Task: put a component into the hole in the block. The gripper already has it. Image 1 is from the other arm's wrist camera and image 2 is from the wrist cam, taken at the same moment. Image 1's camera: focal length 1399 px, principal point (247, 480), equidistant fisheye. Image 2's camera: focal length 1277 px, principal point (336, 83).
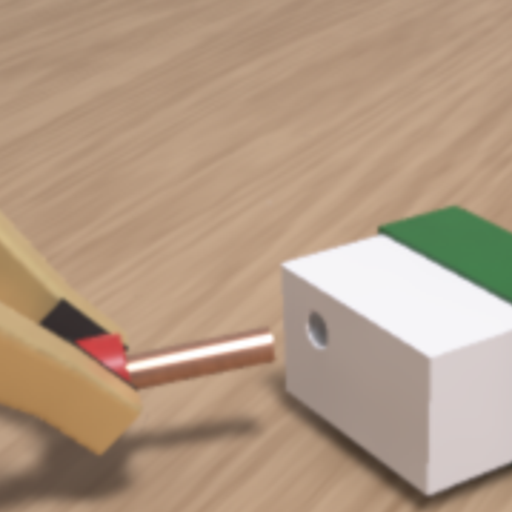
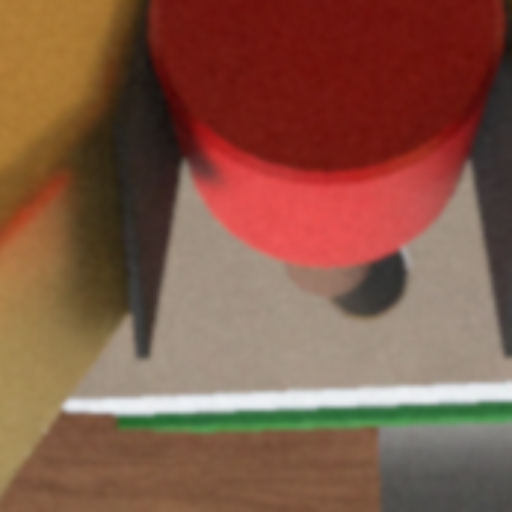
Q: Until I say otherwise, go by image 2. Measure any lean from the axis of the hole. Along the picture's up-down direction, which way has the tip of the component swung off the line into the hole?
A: Downward
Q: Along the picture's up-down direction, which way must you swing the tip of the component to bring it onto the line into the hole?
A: Upward
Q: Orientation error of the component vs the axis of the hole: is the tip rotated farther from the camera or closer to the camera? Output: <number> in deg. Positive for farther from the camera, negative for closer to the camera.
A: 17
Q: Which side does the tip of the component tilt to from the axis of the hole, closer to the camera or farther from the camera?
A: farther
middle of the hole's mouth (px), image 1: (316, 329)
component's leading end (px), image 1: (271, 344)
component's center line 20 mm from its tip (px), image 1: (179, 362)
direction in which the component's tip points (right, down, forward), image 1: [0.98, -0.21, 0.07]
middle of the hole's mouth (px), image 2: (365, 273)
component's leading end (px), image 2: (326, 251)
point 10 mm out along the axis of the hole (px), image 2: (326, 258)
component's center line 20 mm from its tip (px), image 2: (326, 181)
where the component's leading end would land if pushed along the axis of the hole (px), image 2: (370, 269)
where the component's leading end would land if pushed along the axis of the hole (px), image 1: (315, 329)
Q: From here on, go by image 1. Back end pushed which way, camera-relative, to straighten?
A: Toward the camera.
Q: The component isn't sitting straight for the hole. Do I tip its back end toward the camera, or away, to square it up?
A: Toward
